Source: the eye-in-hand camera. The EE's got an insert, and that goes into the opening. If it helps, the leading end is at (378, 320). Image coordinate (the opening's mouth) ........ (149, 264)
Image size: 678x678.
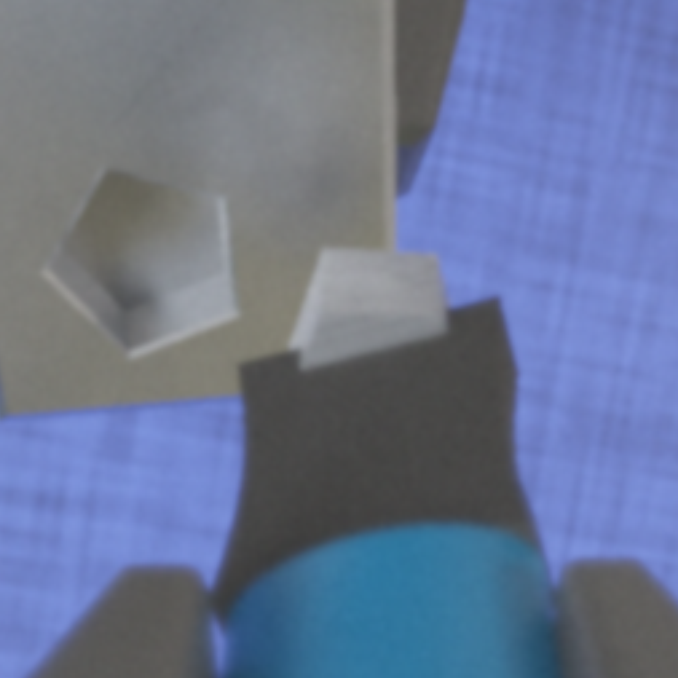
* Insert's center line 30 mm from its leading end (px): (383, 566)
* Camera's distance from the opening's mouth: 11.9 cm
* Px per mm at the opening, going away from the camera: 13.6
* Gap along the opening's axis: 11.2 mm
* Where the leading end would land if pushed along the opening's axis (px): (351, 252)
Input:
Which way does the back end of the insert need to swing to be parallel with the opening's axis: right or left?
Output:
Right
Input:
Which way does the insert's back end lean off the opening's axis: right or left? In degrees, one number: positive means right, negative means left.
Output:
-9
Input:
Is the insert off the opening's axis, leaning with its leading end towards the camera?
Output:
No
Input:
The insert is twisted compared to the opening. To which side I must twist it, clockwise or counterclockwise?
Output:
Clockwise
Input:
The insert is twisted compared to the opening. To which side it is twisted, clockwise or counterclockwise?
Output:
Counterclockwise
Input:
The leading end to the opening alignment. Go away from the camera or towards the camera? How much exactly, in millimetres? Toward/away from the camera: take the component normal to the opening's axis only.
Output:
Towards, 2.9 mm
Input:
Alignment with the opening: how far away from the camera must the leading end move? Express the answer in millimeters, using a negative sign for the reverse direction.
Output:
-2.9
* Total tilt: 9°
